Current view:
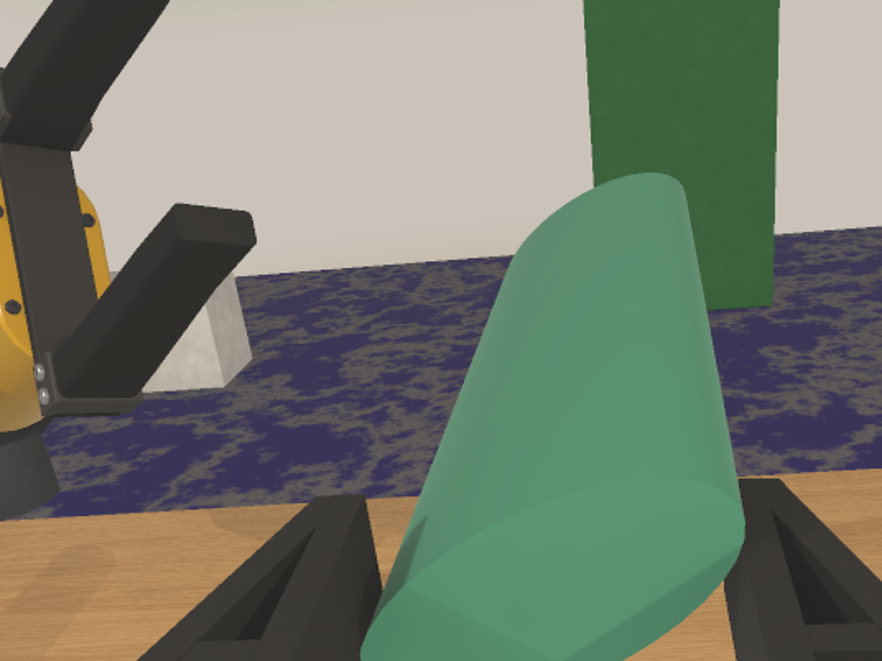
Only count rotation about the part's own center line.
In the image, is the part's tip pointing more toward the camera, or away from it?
away

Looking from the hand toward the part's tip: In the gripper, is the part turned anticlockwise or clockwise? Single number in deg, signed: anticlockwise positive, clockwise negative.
29
